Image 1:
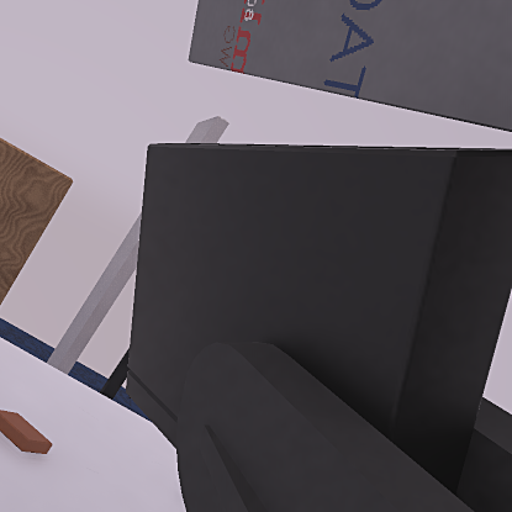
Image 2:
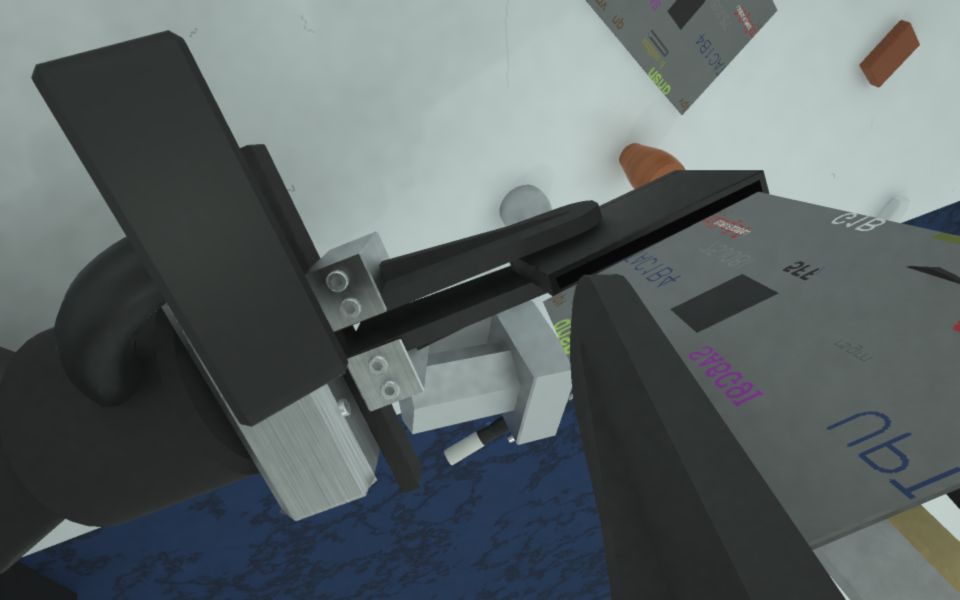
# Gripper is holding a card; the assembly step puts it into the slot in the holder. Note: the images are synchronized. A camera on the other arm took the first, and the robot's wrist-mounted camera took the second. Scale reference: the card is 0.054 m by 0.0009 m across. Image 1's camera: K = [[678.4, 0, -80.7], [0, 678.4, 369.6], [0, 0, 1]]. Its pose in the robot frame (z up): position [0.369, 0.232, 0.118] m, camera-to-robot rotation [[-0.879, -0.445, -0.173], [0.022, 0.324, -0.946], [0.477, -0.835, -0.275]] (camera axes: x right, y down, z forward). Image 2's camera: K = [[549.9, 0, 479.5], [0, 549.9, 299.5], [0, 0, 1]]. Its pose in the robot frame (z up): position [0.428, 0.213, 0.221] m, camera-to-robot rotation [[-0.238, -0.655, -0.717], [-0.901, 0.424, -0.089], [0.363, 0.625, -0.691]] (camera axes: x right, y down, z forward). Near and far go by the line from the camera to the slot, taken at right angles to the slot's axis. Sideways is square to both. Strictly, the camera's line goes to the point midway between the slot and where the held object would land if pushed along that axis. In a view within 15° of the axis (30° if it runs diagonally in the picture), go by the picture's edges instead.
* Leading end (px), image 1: (319, 89)
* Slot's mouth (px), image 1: (272, 145)
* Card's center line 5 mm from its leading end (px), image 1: (334, 32)
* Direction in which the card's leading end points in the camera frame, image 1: [0.01, 0.87, 0.50]
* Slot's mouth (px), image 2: (661, 233)
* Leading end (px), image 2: (648, 249)
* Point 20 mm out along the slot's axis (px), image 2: (711, 244)
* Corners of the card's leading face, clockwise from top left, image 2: (547, 298), (752, 194), (753, 198), (549, 301)
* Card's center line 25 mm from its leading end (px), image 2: (690, 278)
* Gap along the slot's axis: 5 mm
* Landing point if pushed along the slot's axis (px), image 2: (637, 246)
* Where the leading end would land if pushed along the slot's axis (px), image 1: (310, 145)
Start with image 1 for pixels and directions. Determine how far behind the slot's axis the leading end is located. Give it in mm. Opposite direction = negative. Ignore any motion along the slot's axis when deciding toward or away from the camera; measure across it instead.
-6
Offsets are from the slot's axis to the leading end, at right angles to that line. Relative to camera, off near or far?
Near
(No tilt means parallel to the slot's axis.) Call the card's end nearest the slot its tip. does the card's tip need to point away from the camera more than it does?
no
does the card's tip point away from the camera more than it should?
yes
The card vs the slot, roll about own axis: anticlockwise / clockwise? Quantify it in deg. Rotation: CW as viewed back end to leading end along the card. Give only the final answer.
5° anticlockwise
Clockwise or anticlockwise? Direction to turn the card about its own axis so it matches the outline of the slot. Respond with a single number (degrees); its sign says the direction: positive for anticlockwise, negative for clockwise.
-5
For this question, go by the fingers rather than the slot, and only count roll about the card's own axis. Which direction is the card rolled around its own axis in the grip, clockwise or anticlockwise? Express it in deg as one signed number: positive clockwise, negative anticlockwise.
-27
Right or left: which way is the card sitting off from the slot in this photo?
right
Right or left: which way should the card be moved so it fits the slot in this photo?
left
